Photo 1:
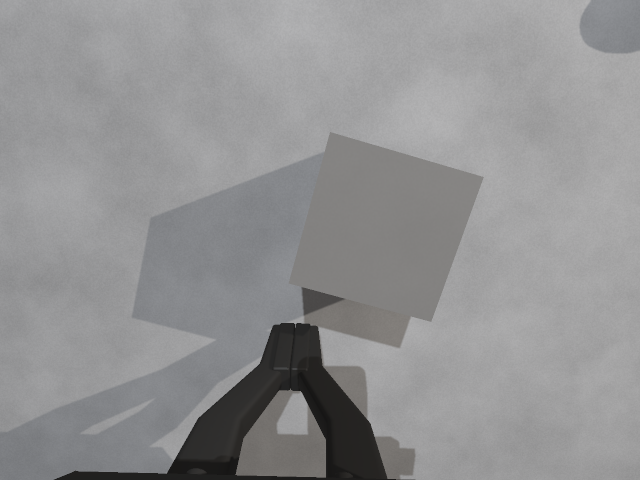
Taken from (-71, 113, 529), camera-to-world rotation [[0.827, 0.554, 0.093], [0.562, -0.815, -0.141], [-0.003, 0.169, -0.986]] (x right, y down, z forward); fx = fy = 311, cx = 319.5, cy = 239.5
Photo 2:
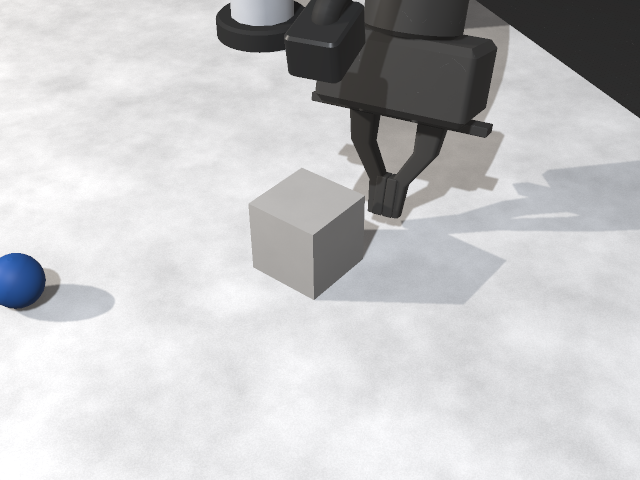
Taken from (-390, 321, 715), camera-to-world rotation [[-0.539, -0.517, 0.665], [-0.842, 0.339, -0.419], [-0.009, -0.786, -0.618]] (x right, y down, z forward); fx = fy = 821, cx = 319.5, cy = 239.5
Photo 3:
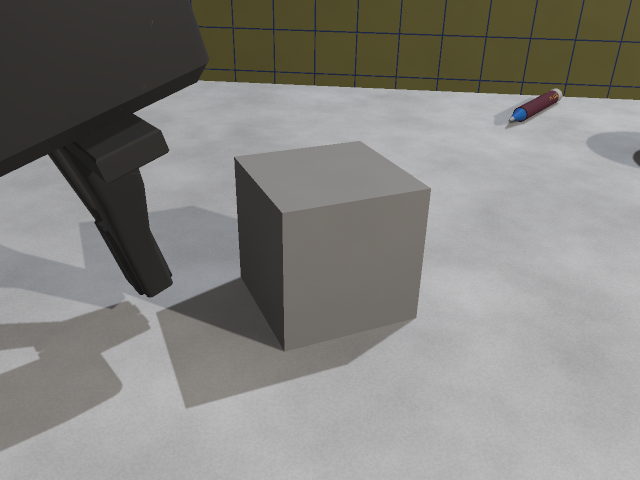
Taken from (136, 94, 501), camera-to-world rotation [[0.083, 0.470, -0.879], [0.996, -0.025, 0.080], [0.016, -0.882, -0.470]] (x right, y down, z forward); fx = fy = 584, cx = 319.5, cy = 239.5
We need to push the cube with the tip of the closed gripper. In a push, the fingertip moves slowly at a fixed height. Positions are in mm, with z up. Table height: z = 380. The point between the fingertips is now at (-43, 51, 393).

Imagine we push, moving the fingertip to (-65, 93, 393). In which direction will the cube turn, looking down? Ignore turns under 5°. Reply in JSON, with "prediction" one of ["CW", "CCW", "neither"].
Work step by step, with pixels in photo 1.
The push goes from (295, 333) to (306, 231).
In photo 1, it goes mostly up.
The center of mass is at (370, 222). Projected to the push's height, it's at (366, 219).
The push's line passes left of the center of mass.
Pushing up, left of the center of mass, turns it clockwise.
Answer: {"prediction": "CW"}
